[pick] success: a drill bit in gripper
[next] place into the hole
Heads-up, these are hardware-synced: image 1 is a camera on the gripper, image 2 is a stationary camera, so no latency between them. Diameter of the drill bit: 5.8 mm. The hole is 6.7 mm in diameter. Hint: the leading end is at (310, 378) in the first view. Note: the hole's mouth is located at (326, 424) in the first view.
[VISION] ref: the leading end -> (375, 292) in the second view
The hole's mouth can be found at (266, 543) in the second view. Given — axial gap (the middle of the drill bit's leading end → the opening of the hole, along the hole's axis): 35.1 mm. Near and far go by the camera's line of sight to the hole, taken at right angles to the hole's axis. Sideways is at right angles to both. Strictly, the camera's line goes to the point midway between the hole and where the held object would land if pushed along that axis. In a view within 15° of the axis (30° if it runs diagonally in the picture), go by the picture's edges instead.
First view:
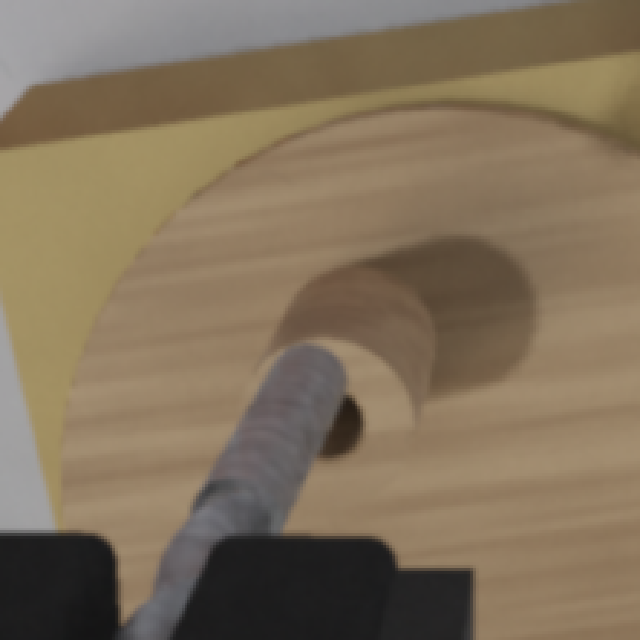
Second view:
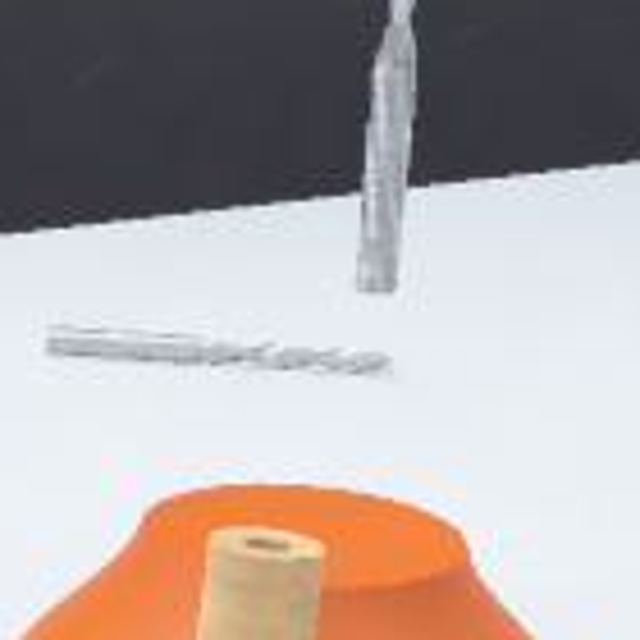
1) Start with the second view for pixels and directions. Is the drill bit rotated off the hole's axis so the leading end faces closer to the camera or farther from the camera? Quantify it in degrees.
0°

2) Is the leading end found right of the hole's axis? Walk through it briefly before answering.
Leading end at (375, 292), hole at (266, 543)
Gap along the axis ≈ 35.1 mm
Pushed straight in, it lands at (345, 535)
Its miss has a component of 76.7 px right
Scale that way ≈ 7.22 px/mm
Offset = 76.7 / 7.22 = 10.6 mm
Answer: yes

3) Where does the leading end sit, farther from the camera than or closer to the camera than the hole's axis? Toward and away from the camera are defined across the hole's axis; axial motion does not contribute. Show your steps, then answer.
The second view: leading end at (375, 292), hole at (266, 543)
The first view: leading end at (310, 378), hole at (326, 424)
Let g be the gap along the axis, d the offset away from the second view's camera, and s the offset to the right in the second view
s ≈ 10.6 mm
In the second view it looks 36.4 mm out along the axis: 0.97 g + 0.25 d = 36.4
In the first view it looks -2.4 mm across the axis (right is positive): -0.84 d + 0.54 s = -2.4
Solving: g = 35.0 mm, d = 9.7 mm
Answer: farther

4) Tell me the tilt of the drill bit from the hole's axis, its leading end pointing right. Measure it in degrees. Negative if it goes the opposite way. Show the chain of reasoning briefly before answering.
Leading end at (375, 292)
30 mm back along its center line: (394, 77)
If it were straight, that would be at (402, 78)
The difference has a component of 7.4 px left
At about 7.39 px/mm, that's 7.4 / 7.39 = 1.0 mm
Its rear end leans asin(1.0 / 30) = 2° that way, so its leading end points right
Answer: 2
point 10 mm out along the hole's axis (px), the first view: (314, 456)
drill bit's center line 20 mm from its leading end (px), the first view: (266, 461)
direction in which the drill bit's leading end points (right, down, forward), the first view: [0.02, -0.34, 0.94]
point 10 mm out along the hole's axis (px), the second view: (275, 473)
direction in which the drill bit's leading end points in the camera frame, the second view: [-0.04, 0.96, 0.26]
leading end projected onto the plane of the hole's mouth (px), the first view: (355, 273)
